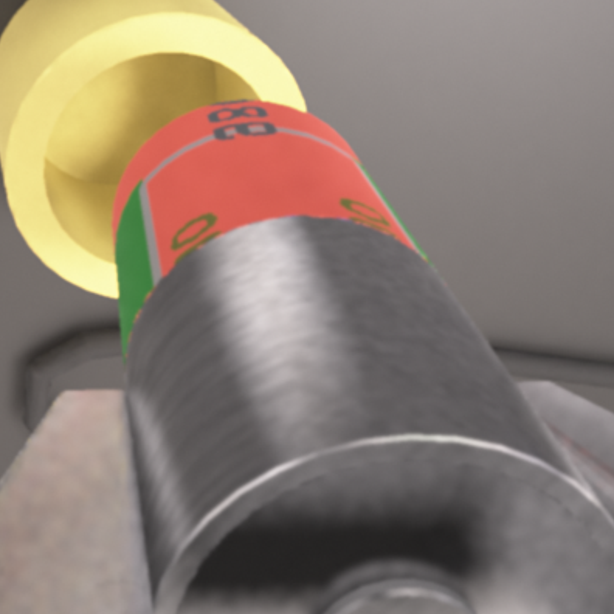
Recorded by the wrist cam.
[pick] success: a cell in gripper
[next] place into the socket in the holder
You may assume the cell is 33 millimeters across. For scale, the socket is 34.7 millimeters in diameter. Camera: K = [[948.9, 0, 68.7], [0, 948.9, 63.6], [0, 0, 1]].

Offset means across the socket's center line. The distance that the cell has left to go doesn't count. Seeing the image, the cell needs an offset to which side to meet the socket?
The left
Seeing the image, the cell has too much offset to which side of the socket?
The right
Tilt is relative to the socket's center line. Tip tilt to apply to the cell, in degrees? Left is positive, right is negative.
+9°
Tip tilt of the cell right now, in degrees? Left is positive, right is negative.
-9°
